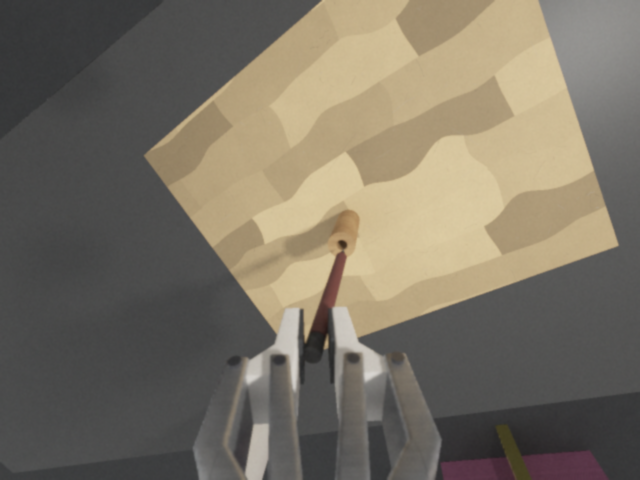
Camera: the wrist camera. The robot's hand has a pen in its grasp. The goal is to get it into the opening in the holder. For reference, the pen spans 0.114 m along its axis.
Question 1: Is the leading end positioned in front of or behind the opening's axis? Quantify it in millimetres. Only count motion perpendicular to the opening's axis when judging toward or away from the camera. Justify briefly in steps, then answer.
Leading end at [343, 250], opening at [341, 245]
Gap along the axis ≈ 9.4 mm
Pushed straight in, it lands at [344, 245]
Its miss has a component of 0.9 px toward the viewer
Scale that way ≈ 1.13 px/mm
Offset = 0.9 / 1.13 = 0.8 mm
Answer: in front, 0.8 mm
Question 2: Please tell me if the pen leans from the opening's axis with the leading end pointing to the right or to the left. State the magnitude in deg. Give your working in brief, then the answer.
Leading end at [343, 250]
50 mm back along its center line: [334, 280]
If it were straight, that would be at [335, 282]
The difference has a component of 1.4 px to the left
At about 1.64 px/mm, that's 1.4 / 1.64 = 0.9 mm
Its tail end leans asin(0.9 / 50) = 1° that way, so its leading end points to the right
Answer: right, 1°
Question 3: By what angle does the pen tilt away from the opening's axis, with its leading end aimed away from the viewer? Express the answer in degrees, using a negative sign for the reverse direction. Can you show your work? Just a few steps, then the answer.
Leading end at [343, 250]
50 mm back along its center line: [334, 280]
If it were straight, that would be at [335, 282]
The difference has a component of 1.7 px toward the viewer
At about 1.41 px/mm, that's 1.7 / 1.41 = 1.2 mm
Its tail end leans asin(1.2 / 50) = 1° that way, so its leading end points away from the viewer
Answer: +1
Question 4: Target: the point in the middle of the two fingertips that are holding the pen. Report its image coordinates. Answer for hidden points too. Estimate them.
[316, 328]
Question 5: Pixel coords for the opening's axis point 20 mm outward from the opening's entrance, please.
[338, 255]
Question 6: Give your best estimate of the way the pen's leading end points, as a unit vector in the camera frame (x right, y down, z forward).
[0.19, -0.34, 0.92]
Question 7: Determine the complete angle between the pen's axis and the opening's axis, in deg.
2°
